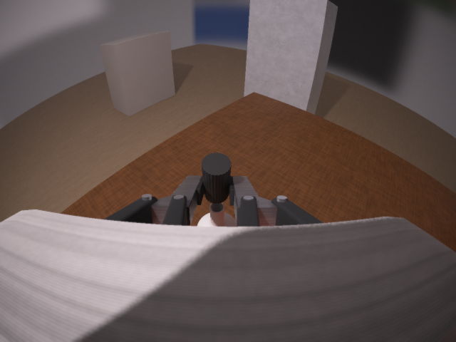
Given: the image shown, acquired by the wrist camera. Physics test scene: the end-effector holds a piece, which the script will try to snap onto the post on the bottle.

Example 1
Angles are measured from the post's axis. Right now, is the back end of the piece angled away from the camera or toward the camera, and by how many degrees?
Toward the camera, 7.4 degrees
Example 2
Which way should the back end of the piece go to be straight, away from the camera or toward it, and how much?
Away from the camera, 7.4 degrees.
